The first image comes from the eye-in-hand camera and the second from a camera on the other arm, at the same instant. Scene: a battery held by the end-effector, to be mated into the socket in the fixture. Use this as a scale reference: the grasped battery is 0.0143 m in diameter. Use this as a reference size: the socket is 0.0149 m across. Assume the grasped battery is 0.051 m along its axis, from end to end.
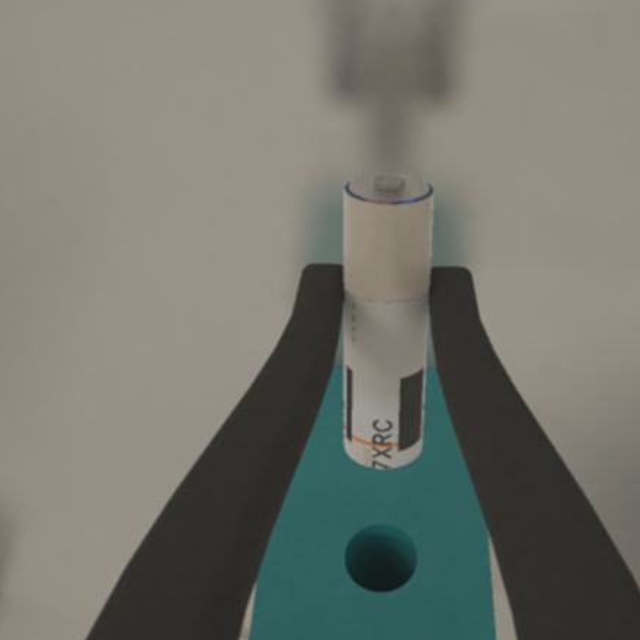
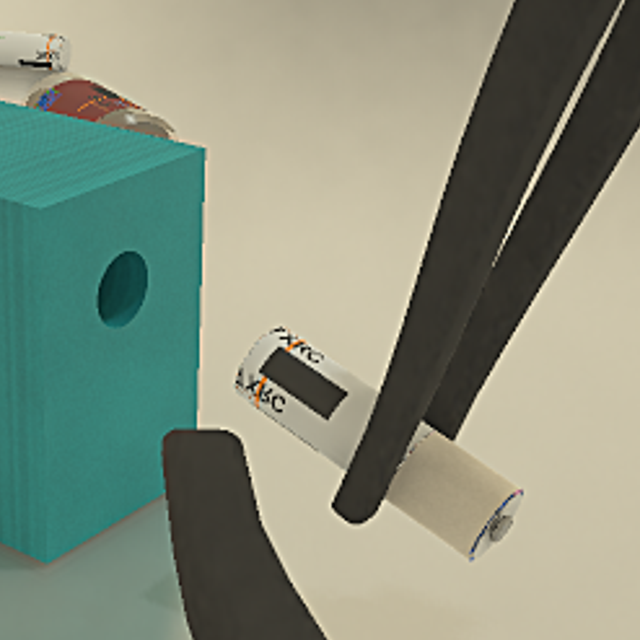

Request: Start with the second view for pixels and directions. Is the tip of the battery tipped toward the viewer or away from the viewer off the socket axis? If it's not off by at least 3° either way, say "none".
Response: toward
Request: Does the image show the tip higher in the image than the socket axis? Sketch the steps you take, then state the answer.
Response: Tip at [260, 359], socket at [123, 289]
Gap along the axis ≈ 31.1 mm
Pushed straight in, it lands at [123, 315]
Its miss has a component of 24.1 px toward the bottom of the picture
Scale that way ≈ 5.36 px/mm
Offset = 24.1 / 5.36 = 4.5 mm
So: no
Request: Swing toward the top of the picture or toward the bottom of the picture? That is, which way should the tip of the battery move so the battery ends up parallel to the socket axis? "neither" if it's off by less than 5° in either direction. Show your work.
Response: Tip at [260, 359]
50 mm back along its center line: [498, 526]
If it were straight, that would be at [523, 445]
The difference has a component of 86.8 px toward the bottom of the picture
At about 6.29 px/mm, that's 86.8 / 6.29 = 13.8 mm
Its rear end leans asin(13.8 / 50) = 16° that way, so its tip points toward the top of the picture
So: down
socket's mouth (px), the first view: [381, 557]
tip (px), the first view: [383, 445]
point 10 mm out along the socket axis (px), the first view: [381, 531]
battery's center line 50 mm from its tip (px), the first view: [389, 186]
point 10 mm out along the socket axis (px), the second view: [165, 303]
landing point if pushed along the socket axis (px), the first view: [380, 533]
